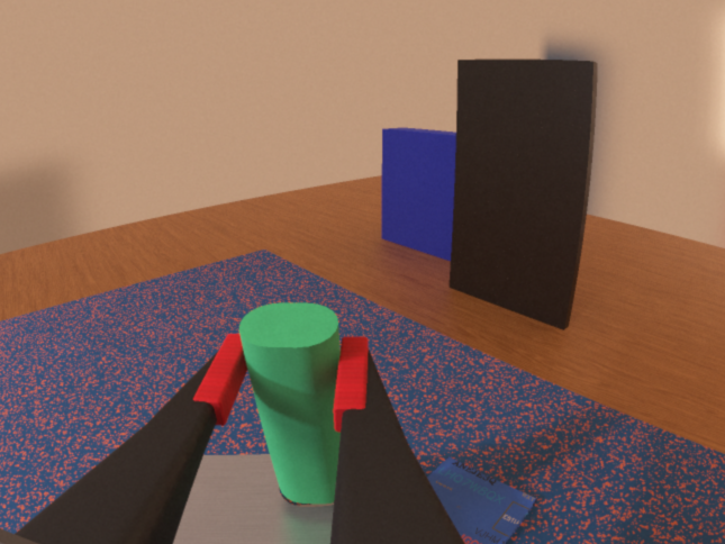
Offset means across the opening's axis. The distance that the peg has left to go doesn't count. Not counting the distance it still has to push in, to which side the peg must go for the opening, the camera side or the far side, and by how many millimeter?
To the far side, 4.9 mm.
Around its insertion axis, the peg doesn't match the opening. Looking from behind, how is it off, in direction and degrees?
Clockwise by 8.5°
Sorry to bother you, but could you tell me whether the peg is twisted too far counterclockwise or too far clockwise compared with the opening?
Clockwise
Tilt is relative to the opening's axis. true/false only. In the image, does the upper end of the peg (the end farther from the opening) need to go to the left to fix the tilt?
false
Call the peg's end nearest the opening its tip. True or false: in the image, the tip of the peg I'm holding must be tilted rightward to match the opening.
False
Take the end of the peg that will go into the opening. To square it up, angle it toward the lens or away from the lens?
Toward the lens
